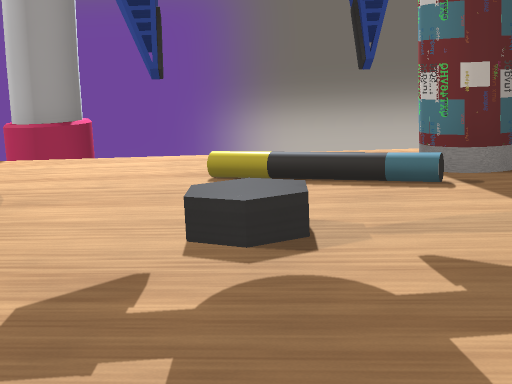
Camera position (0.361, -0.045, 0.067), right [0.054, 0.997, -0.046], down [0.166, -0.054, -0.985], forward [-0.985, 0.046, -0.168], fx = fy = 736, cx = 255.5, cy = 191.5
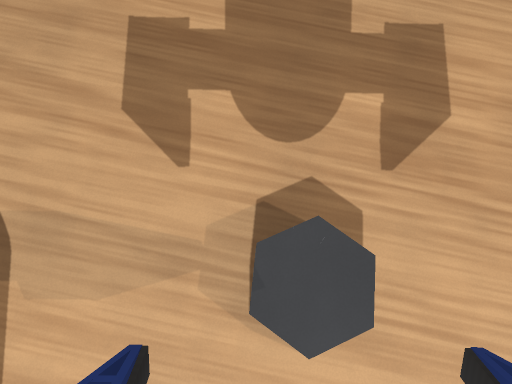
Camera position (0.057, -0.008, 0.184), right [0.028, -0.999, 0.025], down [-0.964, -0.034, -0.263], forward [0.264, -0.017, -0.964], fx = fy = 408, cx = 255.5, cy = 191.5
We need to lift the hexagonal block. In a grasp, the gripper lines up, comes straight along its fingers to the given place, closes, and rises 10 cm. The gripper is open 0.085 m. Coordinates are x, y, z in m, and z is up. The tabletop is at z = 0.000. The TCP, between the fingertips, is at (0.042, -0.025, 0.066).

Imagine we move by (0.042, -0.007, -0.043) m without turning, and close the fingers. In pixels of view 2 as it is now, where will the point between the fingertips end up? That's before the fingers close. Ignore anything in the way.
(307, 233)

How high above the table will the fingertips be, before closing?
0.022 m

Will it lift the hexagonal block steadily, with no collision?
No.
